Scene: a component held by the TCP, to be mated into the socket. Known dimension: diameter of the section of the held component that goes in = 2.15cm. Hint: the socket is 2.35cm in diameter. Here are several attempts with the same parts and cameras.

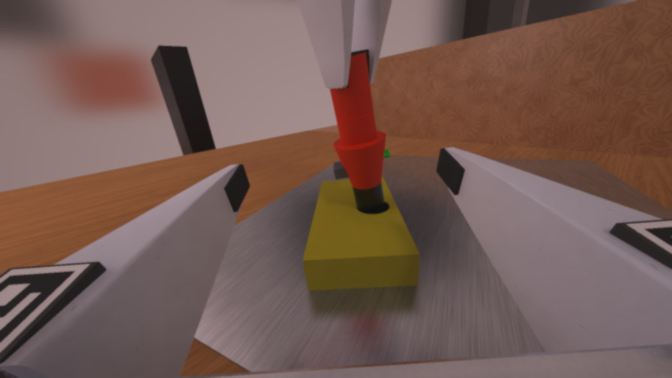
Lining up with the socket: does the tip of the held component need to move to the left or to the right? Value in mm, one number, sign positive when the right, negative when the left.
1.9
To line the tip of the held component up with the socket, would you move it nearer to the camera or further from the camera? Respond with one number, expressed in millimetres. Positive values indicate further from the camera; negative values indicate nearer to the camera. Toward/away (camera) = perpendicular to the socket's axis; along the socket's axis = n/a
-1.3
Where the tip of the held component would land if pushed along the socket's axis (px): (370, 205)

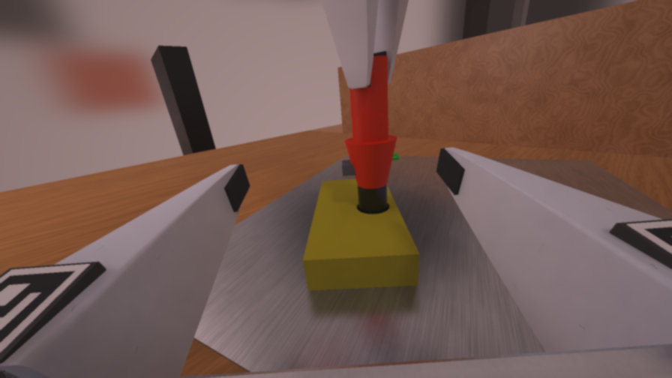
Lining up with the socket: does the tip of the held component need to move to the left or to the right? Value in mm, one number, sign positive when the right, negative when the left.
0.0
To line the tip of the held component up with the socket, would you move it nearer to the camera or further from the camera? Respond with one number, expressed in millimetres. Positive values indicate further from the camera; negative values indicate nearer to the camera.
0.0
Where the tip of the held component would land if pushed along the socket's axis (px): (372, 206)
